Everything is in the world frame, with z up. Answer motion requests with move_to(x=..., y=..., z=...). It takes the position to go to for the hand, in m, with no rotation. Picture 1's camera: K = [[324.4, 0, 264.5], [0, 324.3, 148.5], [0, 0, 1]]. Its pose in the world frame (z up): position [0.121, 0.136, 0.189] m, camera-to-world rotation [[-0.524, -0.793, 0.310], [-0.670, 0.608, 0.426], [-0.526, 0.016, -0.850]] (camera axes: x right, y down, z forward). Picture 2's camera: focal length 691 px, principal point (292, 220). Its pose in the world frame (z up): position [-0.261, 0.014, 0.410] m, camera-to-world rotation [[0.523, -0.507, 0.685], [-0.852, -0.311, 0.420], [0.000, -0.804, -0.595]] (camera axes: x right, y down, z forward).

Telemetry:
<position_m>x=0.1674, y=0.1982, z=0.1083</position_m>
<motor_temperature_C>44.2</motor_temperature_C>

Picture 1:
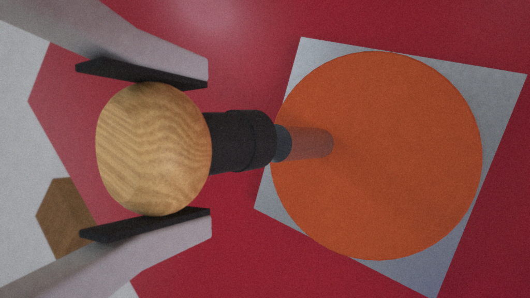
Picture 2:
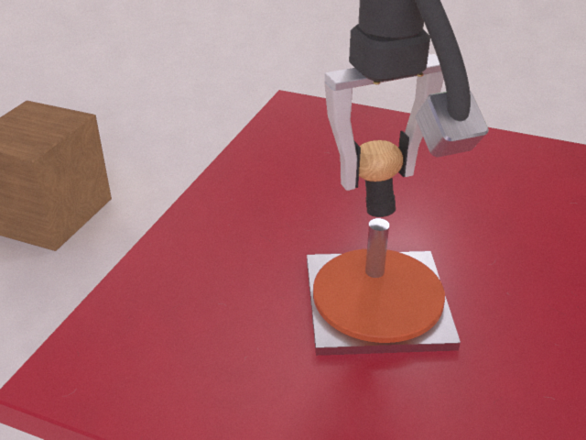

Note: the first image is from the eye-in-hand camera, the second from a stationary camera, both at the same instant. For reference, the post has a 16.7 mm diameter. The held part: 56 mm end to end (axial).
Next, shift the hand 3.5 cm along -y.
move_to(x=0.1674, y=0.1632, z=0.1083)
